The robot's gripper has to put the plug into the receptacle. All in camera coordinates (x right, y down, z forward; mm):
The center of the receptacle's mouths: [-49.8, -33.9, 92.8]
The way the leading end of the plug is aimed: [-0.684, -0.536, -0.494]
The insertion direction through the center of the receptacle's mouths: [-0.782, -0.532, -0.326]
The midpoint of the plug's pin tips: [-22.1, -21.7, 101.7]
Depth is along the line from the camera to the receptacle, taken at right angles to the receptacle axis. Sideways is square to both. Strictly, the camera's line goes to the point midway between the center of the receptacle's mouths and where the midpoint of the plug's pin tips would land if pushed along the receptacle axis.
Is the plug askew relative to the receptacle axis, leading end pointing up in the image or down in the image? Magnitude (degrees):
4° up
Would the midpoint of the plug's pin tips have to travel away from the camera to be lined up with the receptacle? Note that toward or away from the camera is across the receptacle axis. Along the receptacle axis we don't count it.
Yes
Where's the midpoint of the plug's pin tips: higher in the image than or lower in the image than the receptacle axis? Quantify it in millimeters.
5.5 mm higher
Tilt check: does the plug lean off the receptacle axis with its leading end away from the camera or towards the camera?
Towards
